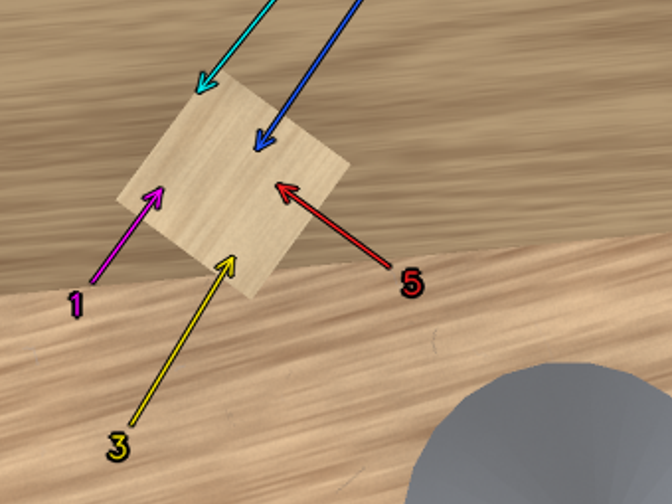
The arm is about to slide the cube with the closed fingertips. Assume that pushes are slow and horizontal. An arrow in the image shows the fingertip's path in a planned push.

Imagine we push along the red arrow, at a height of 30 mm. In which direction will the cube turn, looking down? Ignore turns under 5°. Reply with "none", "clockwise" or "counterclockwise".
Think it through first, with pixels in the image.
The push goes from (389, 266) to (279, 185).
In the image, it goes mostly left.
The center of mass is at (231, 184).
The push's line passes above the center of mass.
Pushing left, above the center of mass, turns it counterclockwise.
Answer: counterclockwise
